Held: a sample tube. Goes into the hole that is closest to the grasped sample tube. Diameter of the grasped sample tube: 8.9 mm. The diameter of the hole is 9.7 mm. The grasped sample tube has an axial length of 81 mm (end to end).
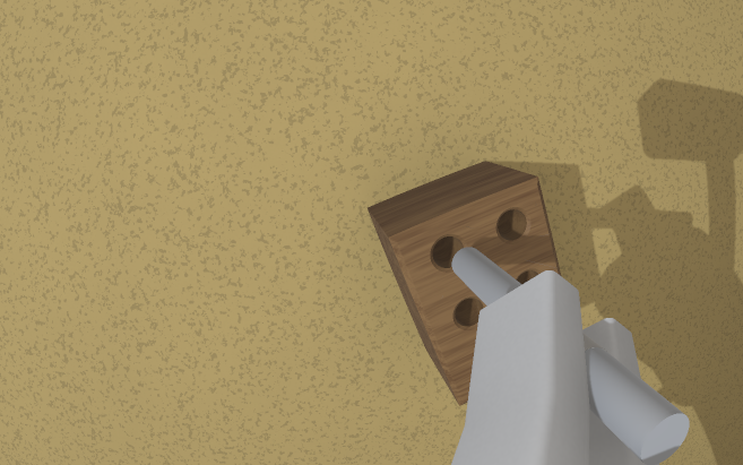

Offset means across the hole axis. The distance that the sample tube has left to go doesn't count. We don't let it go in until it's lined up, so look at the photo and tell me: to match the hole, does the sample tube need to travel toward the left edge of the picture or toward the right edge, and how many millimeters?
Toward the left edge, 2 mm
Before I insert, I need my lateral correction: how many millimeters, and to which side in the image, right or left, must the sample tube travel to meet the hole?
2 mm, left
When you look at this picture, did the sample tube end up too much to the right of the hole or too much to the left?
right
